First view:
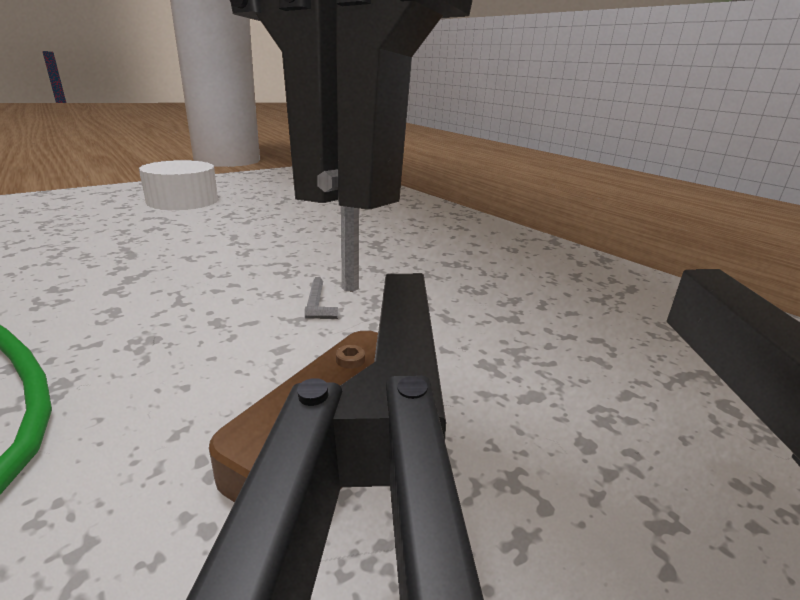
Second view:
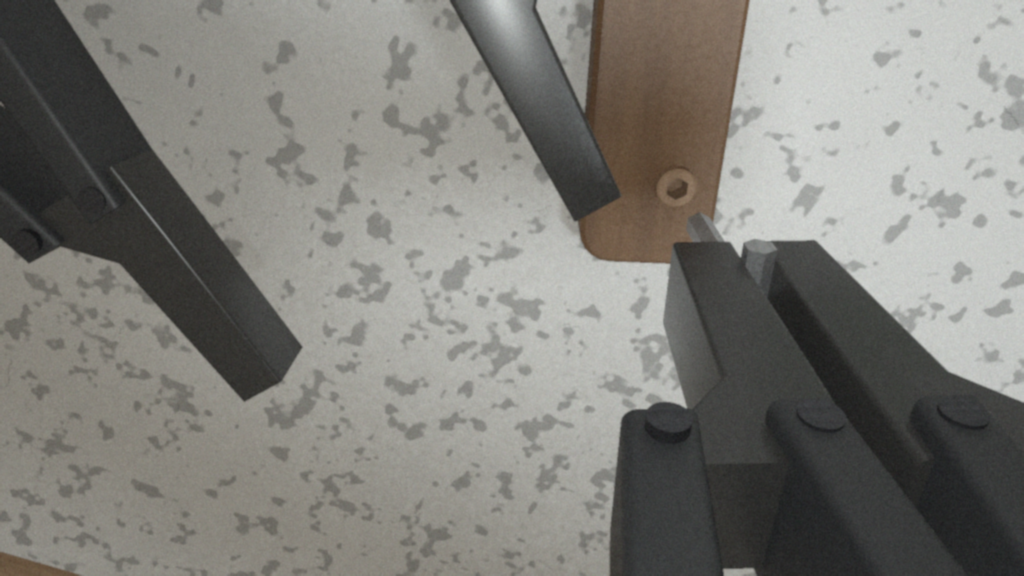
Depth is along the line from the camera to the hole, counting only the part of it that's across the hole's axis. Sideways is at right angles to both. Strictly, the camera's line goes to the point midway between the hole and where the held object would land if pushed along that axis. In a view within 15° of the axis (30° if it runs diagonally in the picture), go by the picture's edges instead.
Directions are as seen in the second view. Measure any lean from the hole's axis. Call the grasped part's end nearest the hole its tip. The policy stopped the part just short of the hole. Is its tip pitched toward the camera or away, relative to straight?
Its tip is pitched toward the camera.
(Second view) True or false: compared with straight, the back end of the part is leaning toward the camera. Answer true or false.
false
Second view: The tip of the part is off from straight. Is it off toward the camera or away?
toward
